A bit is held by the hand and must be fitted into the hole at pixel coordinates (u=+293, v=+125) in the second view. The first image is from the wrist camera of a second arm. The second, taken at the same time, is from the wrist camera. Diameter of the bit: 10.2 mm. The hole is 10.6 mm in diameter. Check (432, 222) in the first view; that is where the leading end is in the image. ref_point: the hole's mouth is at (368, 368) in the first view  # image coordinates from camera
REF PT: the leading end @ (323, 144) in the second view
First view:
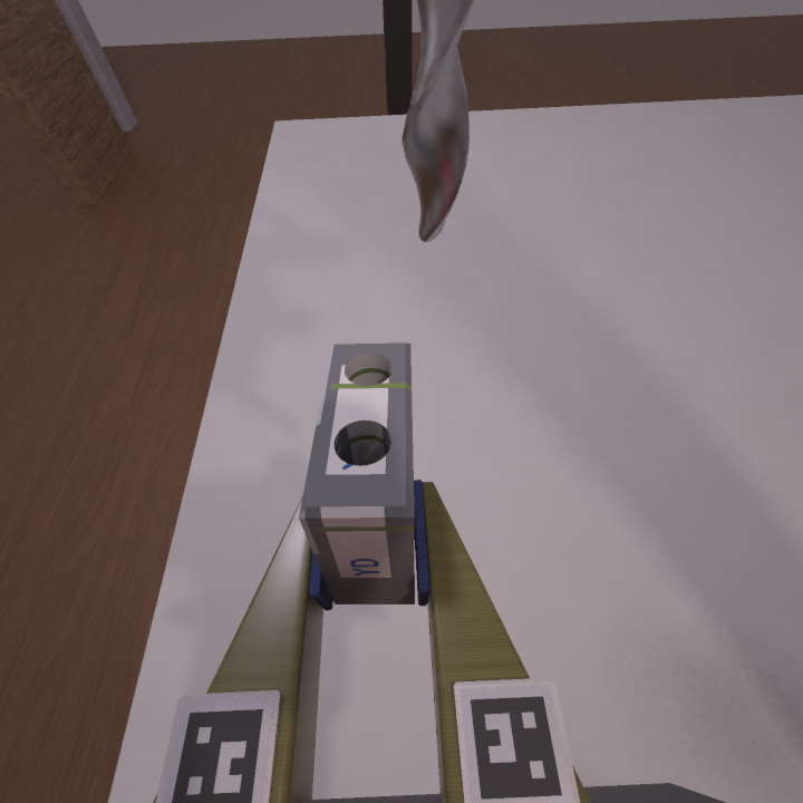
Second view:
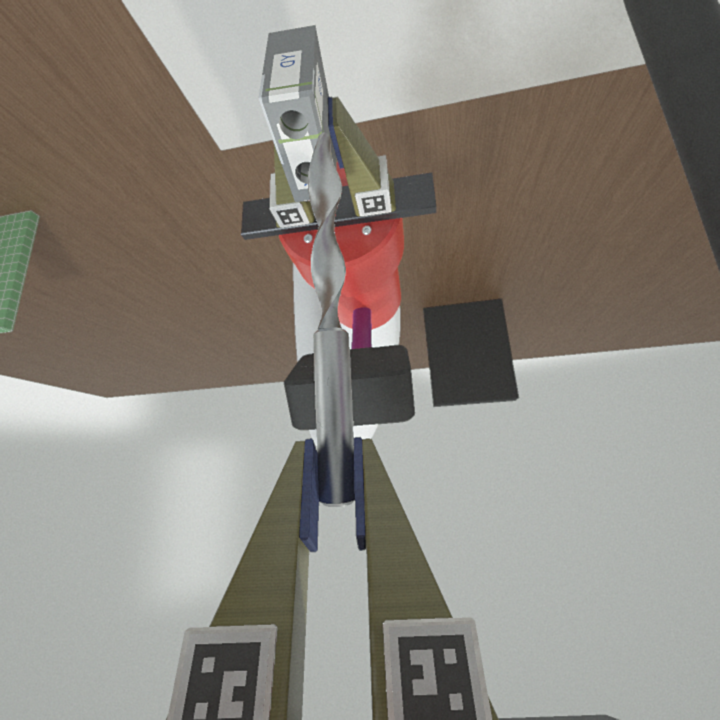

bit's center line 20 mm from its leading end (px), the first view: (437, 106)
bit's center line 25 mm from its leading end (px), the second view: (326, 222)
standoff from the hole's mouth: 27.3 mm
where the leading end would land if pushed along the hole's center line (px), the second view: (324, 91)
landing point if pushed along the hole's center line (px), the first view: (428, 340)
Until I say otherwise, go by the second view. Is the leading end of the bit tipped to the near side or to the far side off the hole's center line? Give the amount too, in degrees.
18° to the near side
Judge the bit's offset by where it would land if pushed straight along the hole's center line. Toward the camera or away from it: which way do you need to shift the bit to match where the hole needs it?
Away
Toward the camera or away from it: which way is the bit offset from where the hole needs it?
Toward
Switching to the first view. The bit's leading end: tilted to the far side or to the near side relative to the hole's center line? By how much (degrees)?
18° to the far side
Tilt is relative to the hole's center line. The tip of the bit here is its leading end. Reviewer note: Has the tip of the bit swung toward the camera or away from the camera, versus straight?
The tip has swung 18° away from the camera.
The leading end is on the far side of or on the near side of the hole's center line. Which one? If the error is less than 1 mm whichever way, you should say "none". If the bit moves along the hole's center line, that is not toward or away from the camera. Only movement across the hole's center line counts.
far side
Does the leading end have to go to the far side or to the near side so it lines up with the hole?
near side
